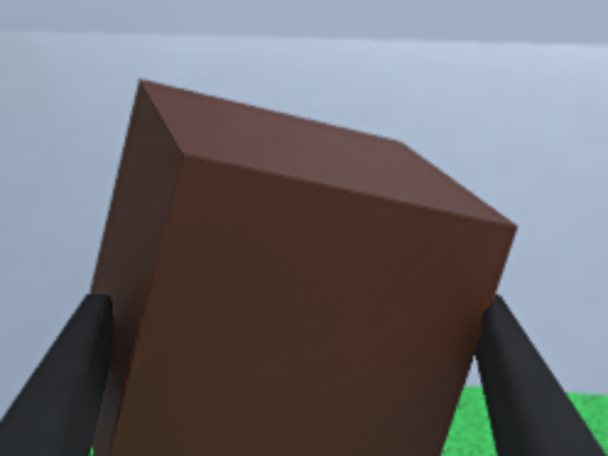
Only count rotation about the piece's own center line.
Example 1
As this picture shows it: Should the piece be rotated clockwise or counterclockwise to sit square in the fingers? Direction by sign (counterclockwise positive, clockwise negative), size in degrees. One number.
16
